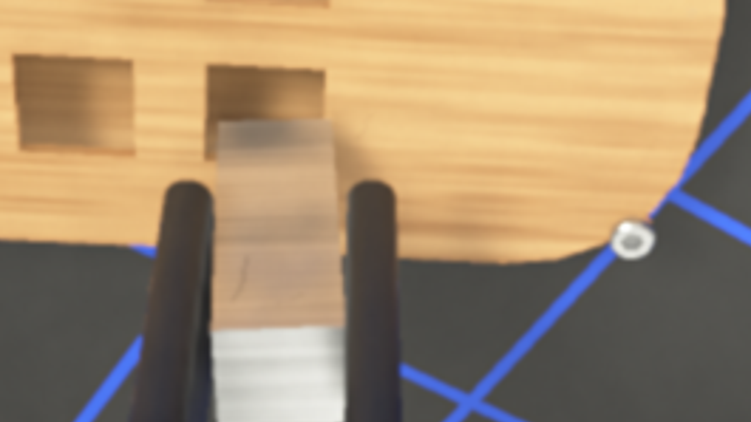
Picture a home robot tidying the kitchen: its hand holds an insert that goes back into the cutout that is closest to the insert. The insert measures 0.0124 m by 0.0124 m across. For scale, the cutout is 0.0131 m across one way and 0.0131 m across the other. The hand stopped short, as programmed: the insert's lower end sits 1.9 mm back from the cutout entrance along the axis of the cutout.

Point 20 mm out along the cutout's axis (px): (254, 228)
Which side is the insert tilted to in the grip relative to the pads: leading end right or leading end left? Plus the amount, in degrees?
Left, 3°
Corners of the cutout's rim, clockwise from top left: (205, 63), (326, 69), (320, 166), (204, 161)
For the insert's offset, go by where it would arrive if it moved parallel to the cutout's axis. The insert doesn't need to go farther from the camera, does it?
No, it doesn't.
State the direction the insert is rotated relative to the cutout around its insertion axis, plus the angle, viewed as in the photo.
counterclockwise, 4°
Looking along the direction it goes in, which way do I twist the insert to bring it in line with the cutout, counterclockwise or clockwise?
Twist it 4° clockwise.
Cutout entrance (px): (264, 116)
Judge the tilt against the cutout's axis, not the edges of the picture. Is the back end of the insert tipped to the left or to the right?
right
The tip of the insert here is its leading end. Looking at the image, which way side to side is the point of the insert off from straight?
Left
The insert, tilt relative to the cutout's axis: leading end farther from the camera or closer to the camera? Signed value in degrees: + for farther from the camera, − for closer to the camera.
1
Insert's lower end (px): (276, 166)
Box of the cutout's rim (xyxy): [204, 63, 326, 166]
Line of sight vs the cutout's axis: 35°
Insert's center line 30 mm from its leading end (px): (279, 345)
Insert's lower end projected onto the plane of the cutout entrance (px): (277, 156)
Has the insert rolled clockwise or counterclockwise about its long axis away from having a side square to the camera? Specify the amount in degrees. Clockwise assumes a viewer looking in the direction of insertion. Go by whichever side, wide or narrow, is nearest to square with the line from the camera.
Counterclockwise, 1°
